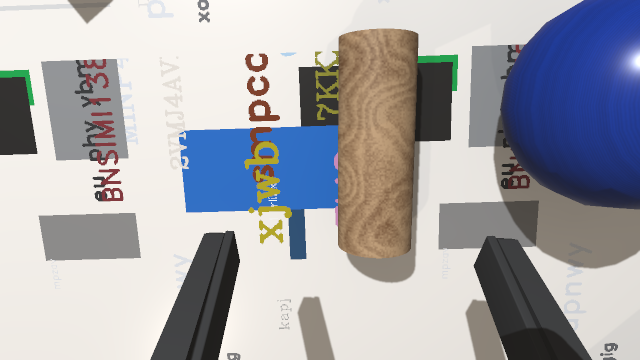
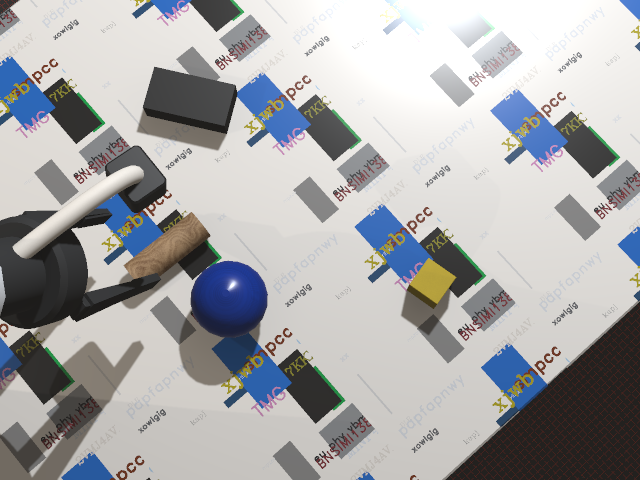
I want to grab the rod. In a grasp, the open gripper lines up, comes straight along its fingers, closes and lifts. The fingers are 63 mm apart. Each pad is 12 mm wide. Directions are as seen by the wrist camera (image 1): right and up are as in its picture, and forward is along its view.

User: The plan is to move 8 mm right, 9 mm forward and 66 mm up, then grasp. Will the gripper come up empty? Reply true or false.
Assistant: true

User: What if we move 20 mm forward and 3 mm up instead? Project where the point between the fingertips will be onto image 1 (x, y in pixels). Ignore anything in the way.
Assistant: (351, 226)

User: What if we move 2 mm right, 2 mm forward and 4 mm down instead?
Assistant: (366, 261)

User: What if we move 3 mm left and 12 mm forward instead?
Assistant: (343, 240)

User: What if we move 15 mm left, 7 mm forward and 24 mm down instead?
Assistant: (303, 328)
